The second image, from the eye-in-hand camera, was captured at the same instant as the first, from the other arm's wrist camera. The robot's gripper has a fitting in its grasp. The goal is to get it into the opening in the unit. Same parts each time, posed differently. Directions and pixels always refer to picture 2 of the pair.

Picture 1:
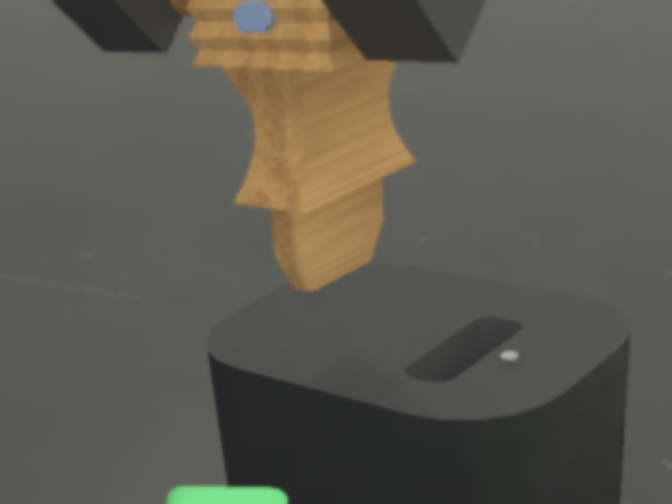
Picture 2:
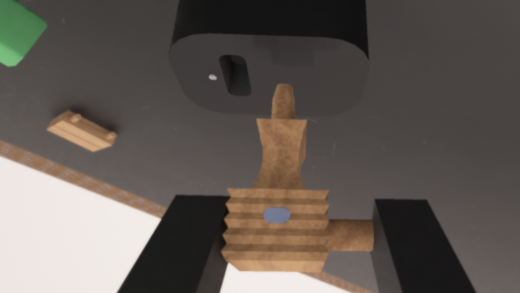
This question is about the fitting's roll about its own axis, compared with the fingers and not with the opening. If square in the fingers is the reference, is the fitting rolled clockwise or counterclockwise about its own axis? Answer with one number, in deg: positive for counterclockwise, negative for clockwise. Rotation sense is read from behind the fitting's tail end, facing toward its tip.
0
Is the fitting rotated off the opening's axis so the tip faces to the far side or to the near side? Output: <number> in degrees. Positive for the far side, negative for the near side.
-2
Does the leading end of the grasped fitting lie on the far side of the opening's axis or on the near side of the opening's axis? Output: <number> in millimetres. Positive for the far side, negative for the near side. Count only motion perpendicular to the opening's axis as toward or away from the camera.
-9
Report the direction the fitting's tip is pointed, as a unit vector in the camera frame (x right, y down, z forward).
[0.01, -0.92, 0.39]

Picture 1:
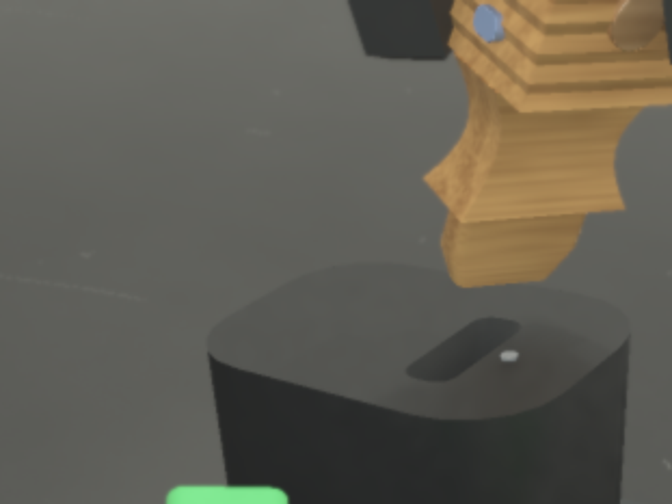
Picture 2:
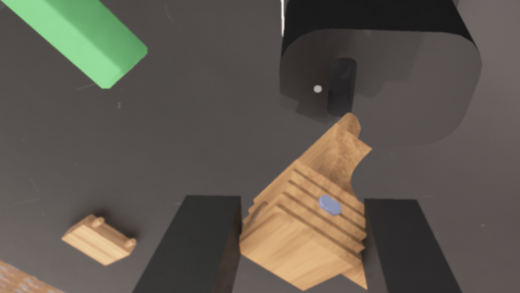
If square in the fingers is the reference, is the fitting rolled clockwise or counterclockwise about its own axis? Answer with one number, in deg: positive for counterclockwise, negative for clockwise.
-31
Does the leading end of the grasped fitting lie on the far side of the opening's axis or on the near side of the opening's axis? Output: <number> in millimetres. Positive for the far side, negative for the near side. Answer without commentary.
8
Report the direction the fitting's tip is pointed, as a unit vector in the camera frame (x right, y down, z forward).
[0.29, -0.68, 0.68]

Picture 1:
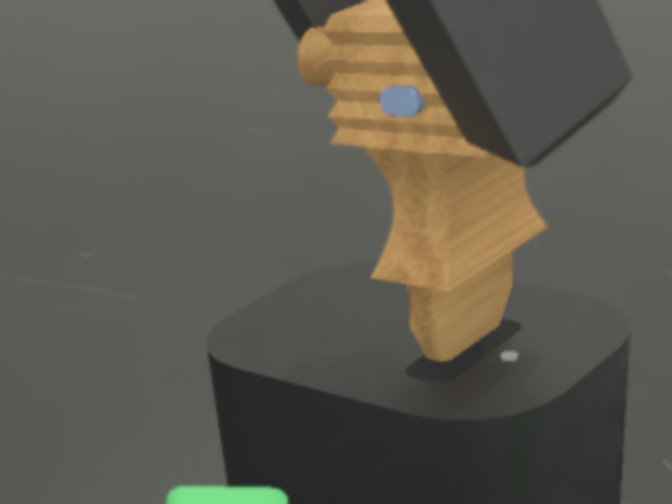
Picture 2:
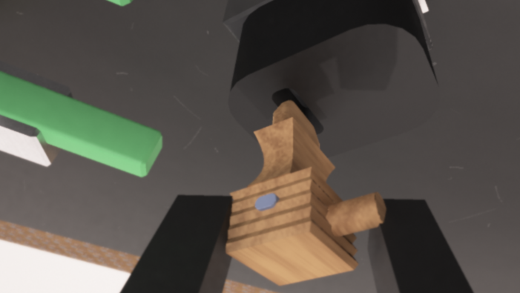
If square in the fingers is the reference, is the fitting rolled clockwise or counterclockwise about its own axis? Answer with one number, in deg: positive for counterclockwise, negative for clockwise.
30
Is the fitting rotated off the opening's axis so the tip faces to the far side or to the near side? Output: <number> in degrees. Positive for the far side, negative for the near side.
0
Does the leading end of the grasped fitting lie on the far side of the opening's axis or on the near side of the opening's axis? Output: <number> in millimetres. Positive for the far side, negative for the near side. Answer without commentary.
0
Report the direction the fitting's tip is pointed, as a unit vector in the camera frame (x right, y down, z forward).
[-0.01, -0.77, 0.64]

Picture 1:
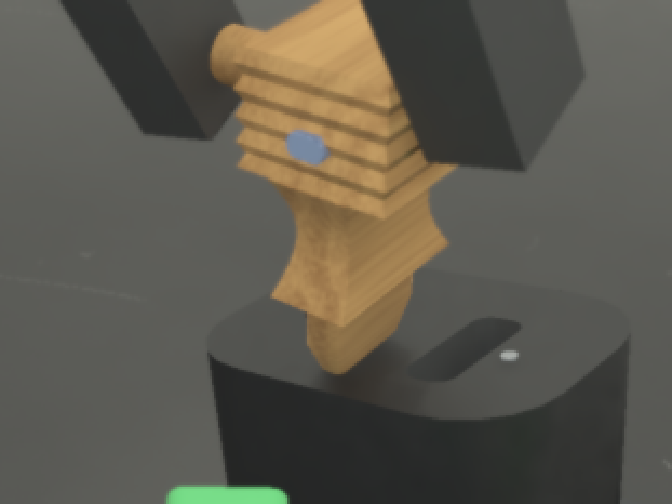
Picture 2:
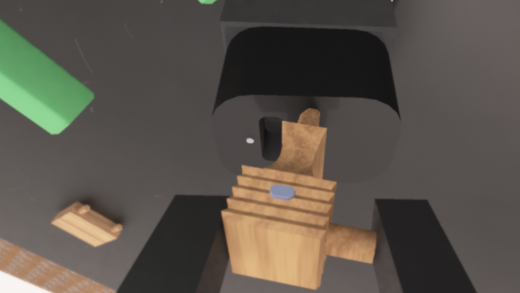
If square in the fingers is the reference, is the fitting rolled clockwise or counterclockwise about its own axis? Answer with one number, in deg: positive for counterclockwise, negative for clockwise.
-1
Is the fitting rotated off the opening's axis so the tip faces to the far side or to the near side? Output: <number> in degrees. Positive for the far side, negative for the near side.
6
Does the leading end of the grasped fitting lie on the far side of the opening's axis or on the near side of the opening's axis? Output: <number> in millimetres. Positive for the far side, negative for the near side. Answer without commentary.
-7
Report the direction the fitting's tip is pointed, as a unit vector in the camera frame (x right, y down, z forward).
[0.18, -0.68, 0.71]

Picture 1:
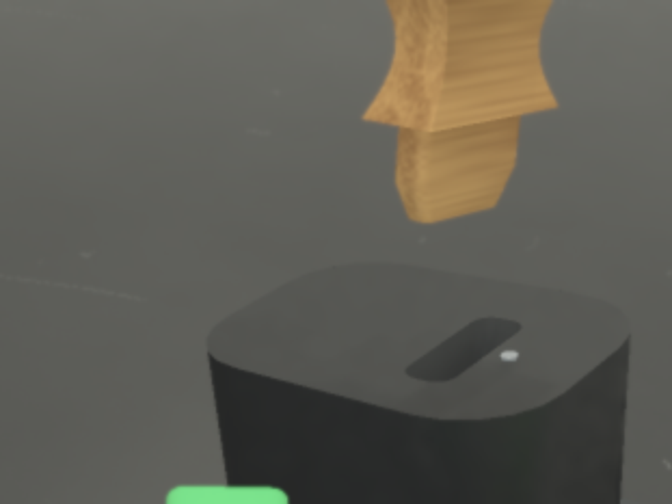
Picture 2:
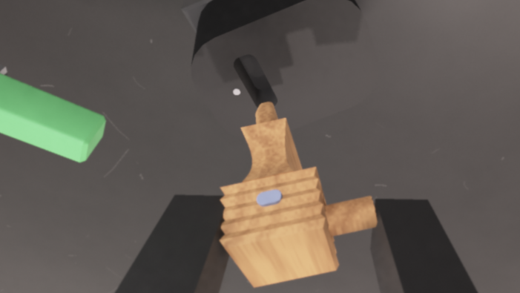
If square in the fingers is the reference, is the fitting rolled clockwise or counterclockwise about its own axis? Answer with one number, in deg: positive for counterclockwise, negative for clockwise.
12
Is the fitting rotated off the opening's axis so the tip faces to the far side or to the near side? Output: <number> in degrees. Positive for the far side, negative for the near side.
-8
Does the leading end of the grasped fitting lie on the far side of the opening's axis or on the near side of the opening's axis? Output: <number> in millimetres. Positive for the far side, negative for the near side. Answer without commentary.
1
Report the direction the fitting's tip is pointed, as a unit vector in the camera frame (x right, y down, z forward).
[-0.15, -0.75, 0.65]

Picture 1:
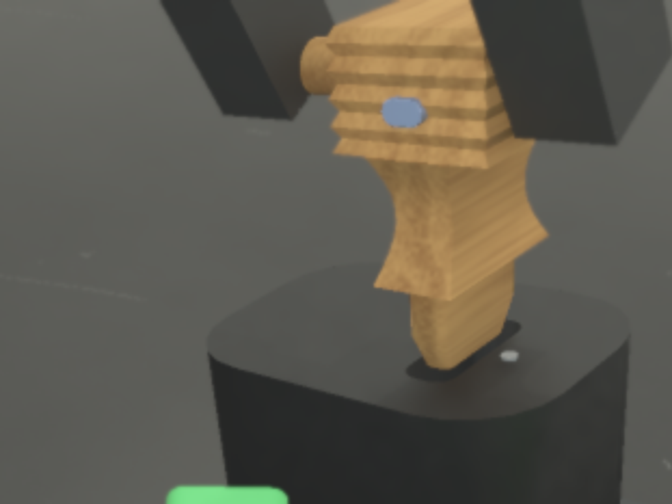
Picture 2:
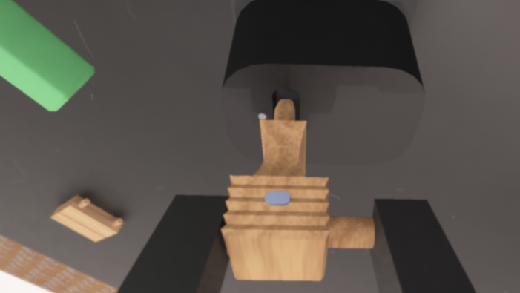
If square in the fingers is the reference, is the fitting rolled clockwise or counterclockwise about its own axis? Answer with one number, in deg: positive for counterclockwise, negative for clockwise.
0
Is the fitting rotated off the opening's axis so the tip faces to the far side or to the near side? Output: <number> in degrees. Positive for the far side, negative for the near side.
0
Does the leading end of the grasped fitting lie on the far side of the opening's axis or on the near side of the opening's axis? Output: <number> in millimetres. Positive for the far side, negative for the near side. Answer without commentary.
0
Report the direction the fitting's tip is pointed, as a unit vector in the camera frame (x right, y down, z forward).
[0.00, -0.77, 0.64]
